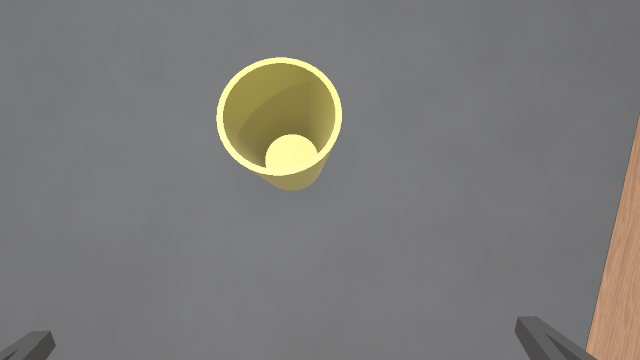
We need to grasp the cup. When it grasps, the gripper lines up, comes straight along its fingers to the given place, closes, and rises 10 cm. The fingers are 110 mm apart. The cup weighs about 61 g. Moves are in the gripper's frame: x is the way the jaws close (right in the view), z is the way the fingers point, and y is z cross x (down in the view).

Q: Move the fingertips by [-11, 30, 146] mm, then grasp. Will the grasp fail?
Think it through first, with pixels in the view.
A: Open fingertips: [196, 196] and [376, 190]
Their height above the table: 68 mm
Way in: clear.
Between the pads: nothing. They close 7 mm to the side of it.
Answer: Yes

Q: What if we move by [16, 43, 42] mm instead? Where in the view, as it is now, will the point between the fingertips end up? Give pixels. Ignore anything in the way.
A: [341, 337]
